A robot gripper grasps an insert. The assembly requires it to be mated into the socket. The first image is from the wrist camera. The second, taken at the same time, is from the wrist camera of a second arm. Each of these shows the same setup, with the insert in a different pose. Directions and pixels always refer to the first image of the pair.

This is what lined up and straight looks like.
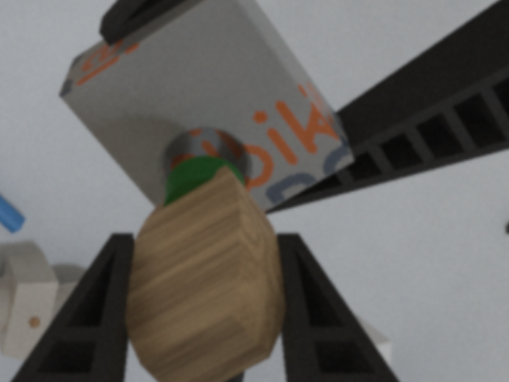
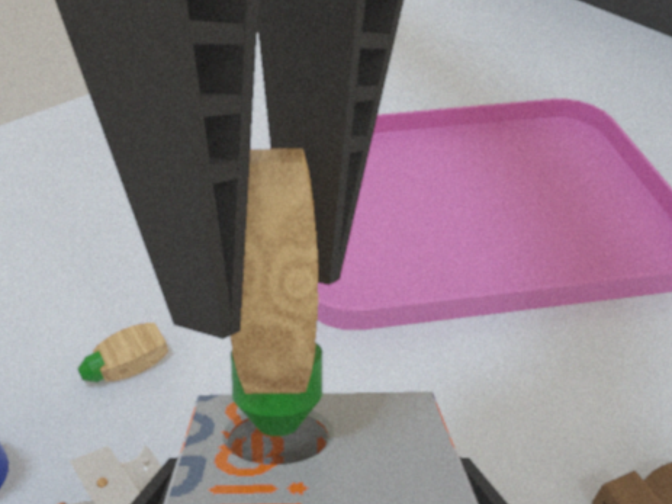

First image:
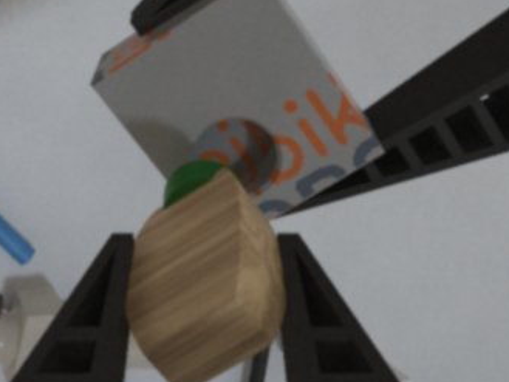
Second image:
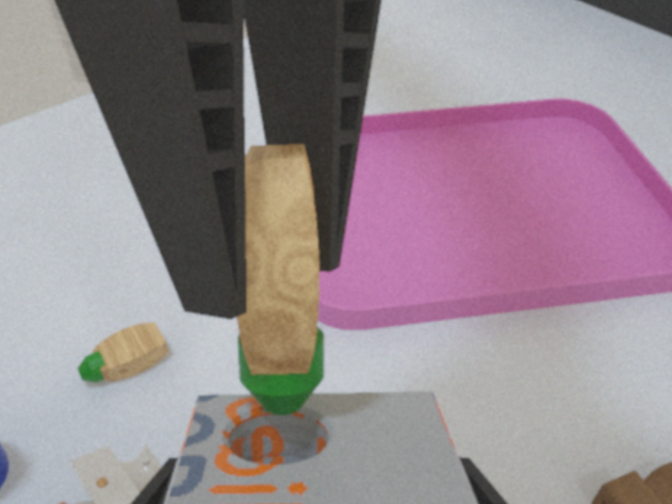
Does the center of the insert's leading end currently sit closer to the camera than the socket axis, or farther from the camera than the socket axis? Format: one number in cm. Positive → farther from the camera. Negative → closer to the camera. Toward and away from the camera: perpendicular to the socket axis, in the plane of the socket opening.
+0.31

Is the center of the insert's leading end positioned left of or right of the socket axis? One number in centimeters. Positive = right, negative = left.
-0.59
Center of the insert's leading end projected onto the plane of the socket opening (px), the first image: [203, 176]

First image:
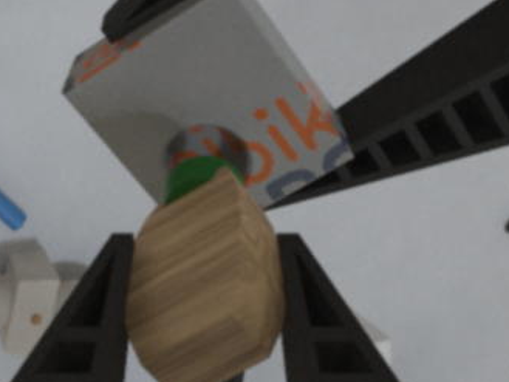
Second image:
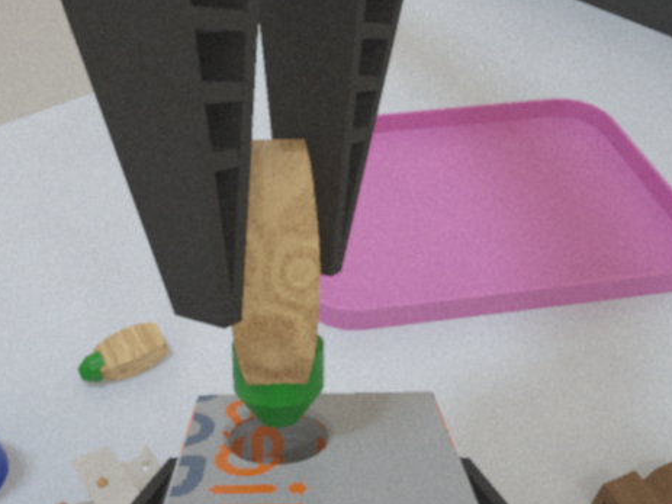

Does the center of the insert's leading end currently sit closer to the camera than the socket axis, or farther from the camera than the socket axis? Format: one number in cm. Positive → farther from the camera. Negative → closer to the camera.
-0.02

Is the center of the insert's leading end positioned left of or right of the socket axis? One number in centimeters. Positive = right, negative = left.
-0.01
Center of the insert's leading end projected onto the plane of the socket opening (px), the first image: [205, 163]

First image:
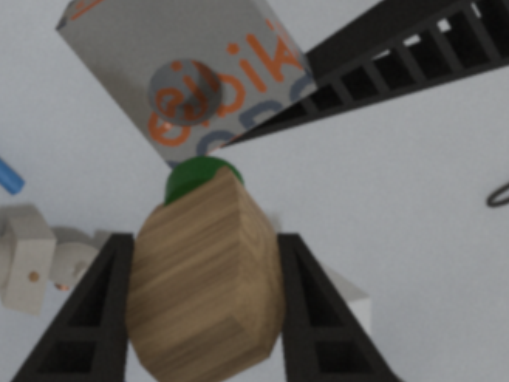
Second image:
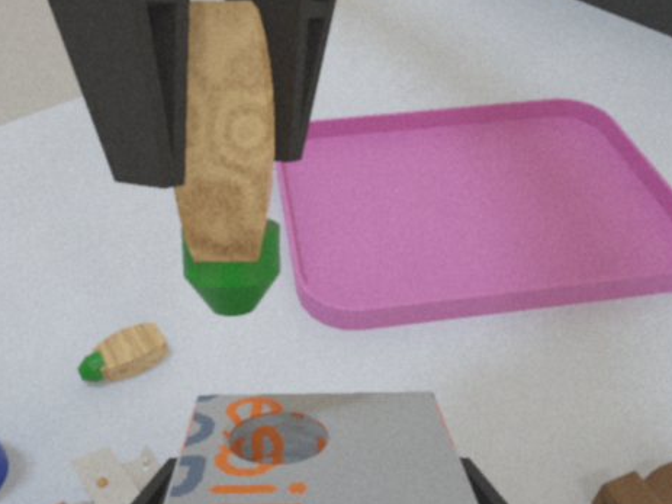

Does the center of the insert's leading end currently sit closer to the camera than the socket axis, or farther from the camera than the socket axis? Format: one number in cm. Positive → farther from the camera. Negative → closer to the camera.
+0.44

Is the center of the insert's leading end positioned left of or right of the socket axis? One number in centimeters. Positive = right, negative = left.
+0.43
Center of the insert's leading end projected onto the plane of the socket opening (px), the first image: [205, 114]

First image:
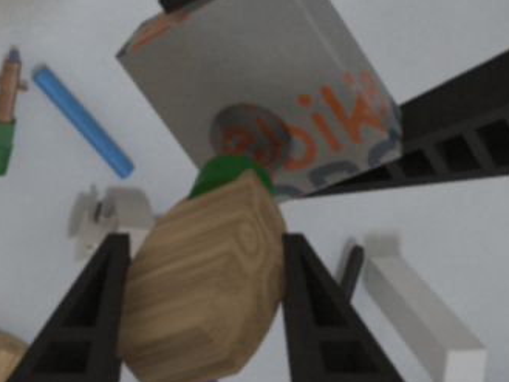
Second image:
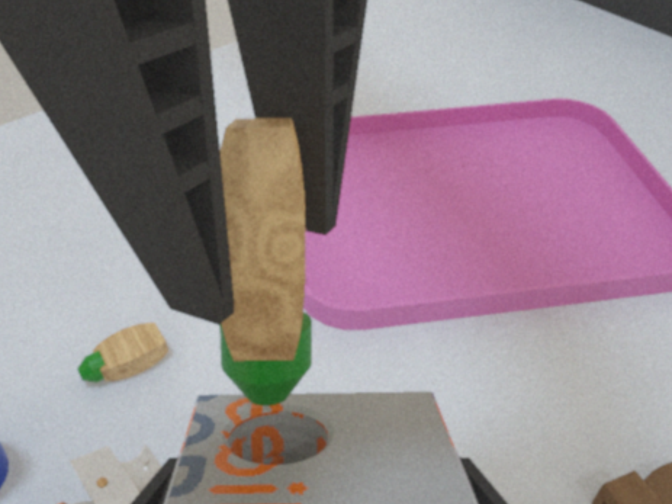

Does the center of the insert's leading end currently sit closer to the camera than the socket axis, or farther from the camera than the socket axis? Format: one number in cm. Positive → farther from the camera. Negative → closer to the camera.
+0.20
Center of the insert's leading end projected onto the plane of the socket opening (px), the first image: [247, 151]

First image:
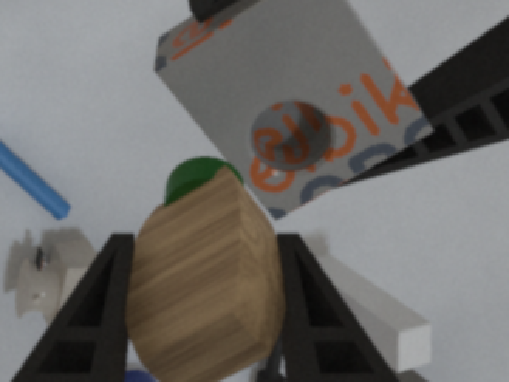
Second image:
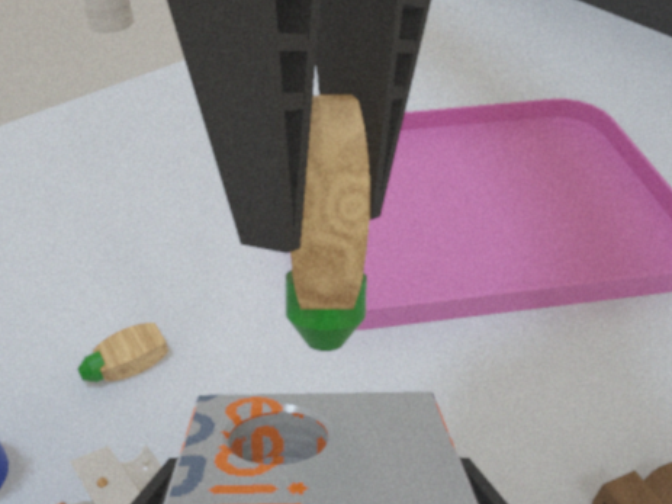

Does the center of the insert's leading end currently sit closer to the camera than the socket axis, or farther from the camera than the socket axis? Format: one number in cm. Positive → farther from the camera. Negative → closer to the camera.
+0.02

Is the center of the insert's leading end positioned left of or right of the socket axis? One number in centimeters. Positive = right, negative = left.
-1.65
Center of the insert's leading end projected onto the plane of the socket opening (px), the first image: [205, 148]
